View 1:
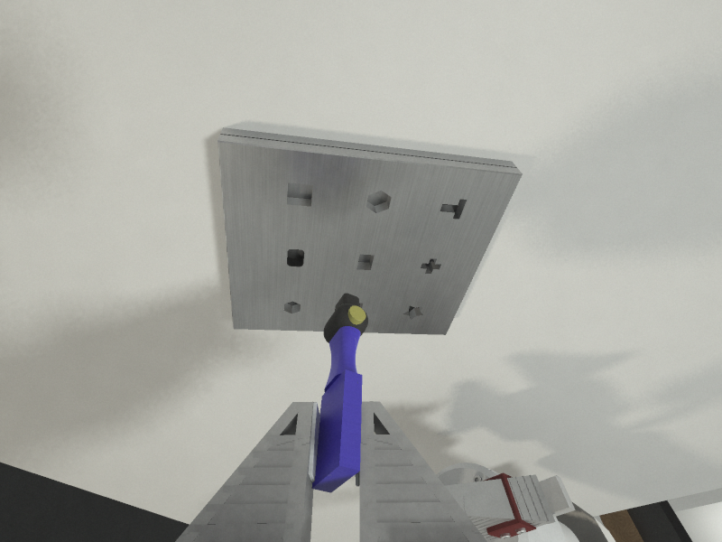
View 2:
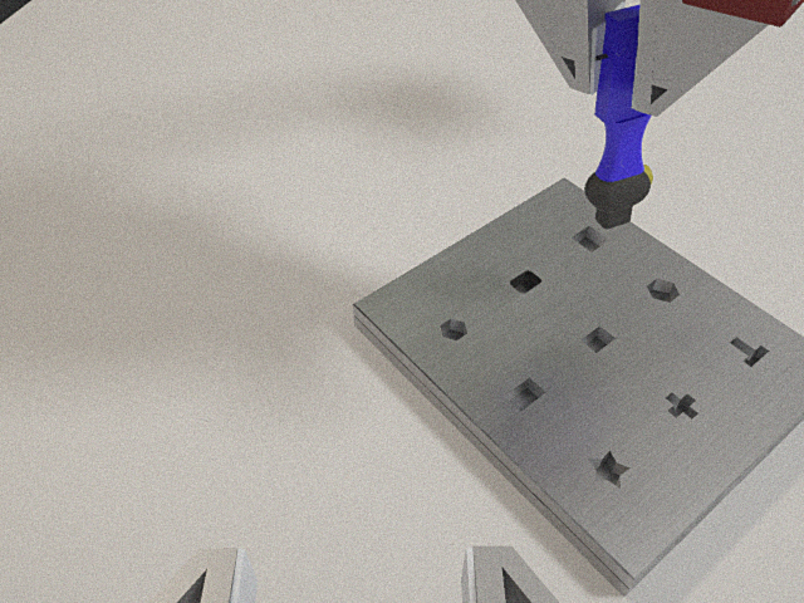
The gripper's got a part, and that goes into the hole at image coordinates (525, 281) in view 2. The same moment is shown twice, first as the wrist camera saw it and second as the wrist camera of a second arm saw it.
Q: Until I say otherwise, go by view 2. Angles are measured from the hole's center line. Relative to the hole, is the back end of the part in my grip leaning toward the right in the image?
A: No
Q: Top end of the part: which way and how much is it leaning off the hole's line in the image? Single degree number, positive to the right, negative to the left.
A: -6°
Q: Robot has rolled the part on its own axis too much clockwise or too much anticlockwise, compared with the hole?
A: clockwise
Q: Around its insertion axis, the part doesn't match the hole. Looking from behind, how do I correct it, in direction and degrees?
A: Counter-clockwise by 19°
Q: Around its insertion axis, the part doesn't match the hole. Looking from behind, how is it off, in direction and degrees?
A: Clockwise by 19°
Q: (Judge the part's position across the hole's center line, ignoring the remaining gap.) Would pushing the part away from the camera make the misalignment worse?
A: No
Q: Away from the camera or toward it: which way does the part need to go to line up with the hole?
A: away
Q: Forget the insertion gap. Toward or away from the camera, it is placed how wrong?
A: Too much toward the camera
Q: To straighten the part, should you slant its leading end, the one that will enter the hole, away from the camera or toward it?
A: away
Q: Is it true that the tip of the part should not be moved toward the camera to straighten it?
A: Yes
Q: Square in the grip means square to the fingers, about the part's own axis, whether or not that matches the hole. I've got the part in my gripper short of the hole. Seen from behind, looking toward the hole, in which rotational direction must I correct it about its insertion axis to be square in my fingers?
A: Counter-clockwise
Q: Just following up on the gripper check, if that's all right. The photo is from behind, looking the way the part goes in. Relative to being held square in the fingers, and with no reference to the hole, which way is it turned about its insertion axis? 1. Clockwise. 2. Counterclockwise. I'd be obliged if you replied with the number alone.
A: 1
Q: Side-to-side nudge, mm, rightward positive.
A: -18.8 mm
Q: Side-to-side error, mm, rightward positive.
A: 18.8 mm
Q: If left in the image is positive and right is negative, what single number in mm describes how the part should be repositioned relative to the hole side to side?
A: +18.8 mm
